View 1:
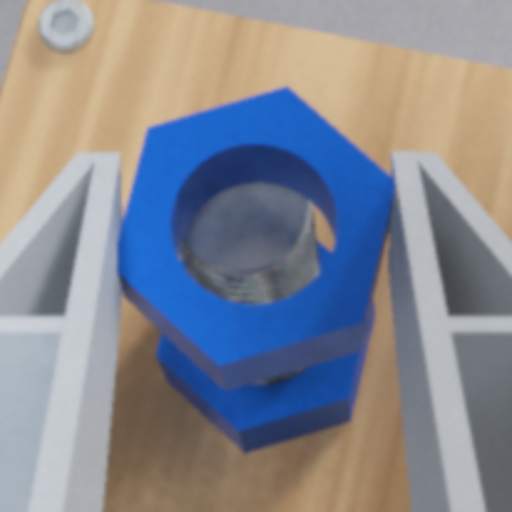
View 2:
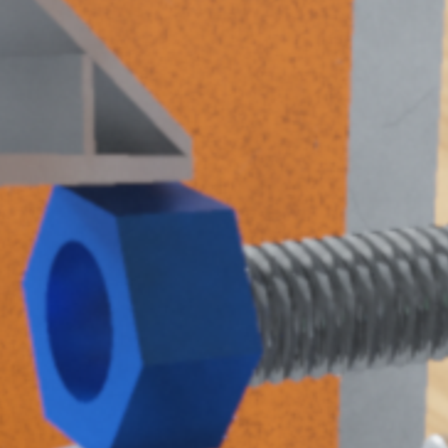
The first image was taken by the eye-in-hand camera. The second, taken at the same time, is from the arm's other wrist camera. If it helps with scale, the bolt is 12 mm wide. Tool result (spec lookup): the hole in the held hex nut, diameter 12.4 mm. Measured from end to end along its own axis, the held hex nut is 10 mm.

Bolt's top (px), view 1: (241, 206)
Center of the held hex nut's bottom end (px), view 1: (258, 257)
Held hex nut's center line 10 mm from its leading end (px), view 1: (253, 224)
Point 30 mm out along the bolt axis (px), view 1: (210, 57)
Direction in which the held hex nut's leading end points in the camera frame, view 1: [0.05, 0.26, 0.96]
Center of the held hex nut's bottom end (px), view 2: (196, 310)
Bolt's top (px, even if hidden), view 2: (199, 322)
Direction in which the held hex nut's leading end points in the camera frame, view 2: [0.90, -0.04, 0.44]
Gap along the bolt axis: 0.25 cm
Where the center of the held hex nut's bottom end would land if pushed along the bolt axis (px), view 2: (225, 306)
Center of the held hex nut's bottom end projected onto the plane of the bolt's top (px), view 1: (260, 267)
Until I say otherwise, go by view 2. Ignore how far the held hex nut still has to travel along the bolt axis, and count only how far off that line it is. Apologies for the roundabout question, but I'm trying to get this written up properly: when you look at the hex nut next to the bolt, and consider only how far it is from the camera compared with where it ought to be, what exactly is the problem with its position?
It's too close to the camera
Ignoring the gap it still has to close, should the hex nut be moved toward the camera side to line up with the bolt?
No
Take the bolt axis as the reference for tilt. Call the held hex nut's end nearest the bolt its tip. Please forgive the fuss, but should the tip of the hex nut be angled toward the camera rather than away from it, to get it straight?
Yes
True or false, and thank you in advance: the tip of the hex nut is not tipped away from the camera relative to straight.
False
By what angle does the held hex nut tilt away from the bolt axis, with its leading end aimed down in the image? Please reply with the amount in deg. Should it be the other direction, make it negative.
1
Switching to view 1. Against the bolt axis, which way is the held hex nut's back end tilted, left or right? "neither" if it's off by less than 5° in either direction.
neither
